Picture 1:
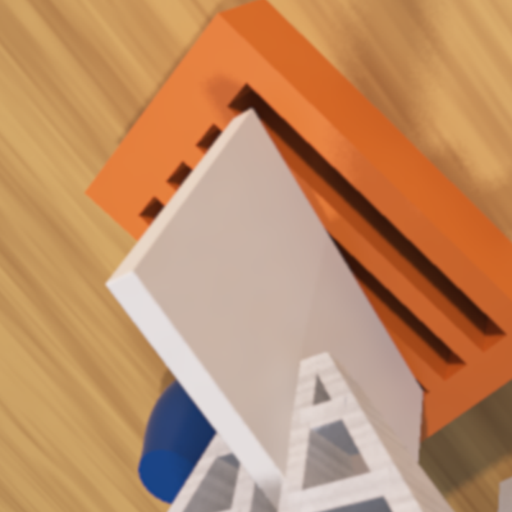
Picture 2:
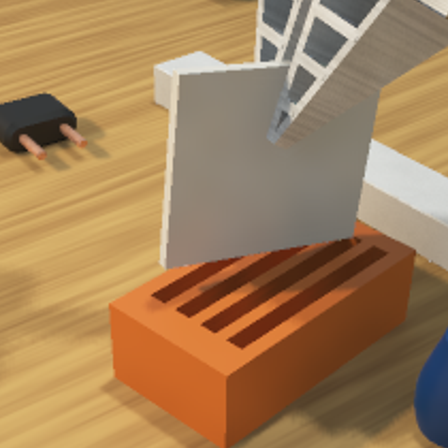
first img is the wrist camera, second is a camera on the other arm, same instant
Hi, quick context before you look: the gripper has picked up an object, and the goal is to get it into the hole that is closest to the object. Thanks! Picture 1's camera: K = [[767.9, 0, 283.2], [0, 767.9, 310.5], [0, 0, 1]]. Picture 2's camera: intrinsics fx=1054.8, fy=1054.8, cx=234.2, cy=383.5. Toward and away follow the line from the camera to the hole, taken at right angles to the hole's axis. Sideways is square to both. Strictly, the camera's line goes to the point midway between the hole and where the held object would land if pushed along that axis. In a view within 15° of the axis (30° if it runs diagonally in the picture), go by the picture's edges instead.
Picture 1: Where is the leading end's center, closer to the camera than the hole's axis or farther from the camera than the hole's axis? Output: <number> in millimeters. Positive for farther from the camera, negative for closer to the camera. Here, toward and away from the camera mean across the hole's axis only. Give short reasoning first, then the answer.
Picture 1: leading end at (335, 265), hole at (333, 256)
Picture 2: leading end at (259, 250), hole at (260, 266)
Let g be the gap along the axis, d the offset away from picture 1's camera, and s the offset to the right in picture 1
s ≈ 1.3 mm
In picture 1 it looks 1.3 mm out along the axis: 0.44 g + 0.9 d - 0.01 s = 1.3
In picture 2 it looks 5.2 mm out along the axis: 0.83 g - 0.23 d + 0.51 s = 5.2
Solving: g = 5.2 mm, d = -1.1 mm
Final answer: -1.1
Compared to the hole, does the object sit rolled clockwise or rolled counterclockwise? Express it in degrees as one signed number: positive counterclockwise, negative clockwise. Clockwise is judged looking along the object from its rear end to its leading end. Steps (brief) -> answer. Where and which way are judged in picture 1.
Across its leading end, its midline runs from (326, 269) to (344, 261)
Matched to the hole, that would run from (328, 272) to (342, 259)
So it's rolled about 19° clockwise
Final answer: -19
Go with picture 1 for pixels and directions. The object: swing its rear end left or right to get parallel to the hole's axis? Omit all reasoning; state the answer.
left
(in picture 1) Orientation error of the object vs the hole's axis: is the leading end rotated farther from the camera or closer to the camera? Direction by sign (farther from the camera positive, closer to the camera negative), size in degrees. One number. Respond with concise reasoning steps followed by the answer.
Leading end at (335, 265)
50 mm back along its center line: (288, 431)
If it were straight, that would be at (259, 405)
The difference has a component of 10.3 px farther from the camera
At about 5.51 px/mm, that's 10.3 / 5.51 = 1.9 mm
Its rear end leans asin(1.9 / 50) = 2° that way, so its leading end points closer to the camera
Final answer: -2
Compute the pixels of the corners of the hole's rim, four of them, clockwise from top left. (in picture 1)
(213, 122), (467, 364), (444, 381), (194, 145)
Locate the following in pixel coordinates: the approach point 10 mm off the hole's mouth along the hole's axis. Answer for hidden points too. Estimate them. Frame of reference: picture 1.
(322, 276)
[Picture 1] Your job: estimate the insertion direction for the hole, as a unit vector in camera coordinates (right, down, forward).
[0.27, -0.45, 0.85]
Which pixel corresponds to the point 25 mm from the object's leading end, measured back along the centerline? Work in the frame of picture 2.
(269, 178)
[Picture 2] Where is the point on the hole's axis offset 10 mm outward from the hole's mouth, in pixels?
(261, 240)
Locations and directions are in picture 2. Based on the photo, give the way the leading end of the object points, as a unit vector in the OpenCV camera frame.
[-0.10, 0.81, 0.58]
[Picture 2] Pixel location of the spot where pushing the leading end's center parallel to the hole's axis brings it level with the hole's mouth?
(259, 263)
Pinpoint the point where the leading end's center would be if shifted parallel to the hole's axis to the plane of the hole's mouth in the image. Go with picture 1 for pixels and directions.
(341, 255)
